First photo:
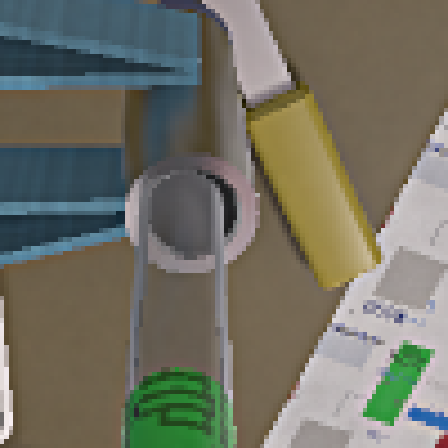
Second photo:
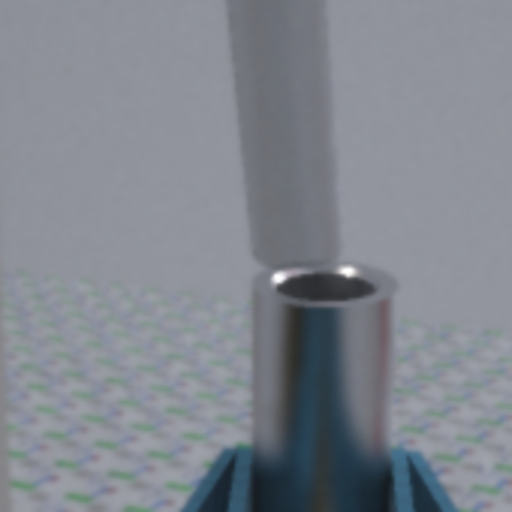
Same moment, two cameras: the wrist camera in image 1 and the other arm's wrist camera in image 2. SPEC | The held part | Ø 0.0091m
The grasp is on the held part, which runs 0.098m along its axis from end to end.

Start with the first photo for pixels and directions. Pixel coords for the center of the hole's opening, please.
(192, 214)

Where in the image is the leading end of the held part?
(180, 205)

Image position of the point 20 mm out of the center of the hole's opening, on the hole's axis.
(199, 303)

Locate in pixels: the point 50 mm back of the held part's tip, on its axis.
(178, 424)

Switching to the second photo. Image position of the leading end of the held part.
(298, 255)

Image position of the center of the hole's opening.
(325, 283)

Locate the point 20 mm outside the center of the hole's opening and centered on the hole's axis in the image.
(329, 83)

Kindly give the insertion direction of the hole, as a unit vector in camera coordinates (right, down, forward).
[-0.03, 0.94, 0.33]

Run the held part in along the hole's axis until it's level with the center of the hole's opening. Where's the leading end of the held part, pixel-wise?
(298, 286)

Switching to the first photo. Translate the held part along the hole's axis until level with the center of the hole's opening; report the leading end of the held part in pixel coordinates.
(179, 192)

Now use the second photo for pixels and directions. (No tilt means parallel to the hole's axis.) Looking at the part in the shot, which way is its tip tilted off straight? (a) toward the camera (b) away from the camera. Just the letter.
b

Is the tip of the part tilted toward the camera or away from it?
away

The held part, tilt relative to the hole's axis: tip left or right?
Right

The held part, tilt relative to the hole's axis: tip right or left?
Right

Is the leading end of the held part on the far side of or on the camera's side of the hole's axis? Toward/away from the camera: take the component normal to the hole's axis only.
Camera's side

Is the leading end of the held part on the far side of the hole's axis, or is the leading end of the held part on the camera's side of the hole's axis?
Camera's side

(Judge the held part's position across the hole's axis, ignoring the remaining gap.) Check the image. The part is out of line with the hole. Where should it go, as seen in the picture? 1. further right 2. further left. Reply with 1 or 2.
1
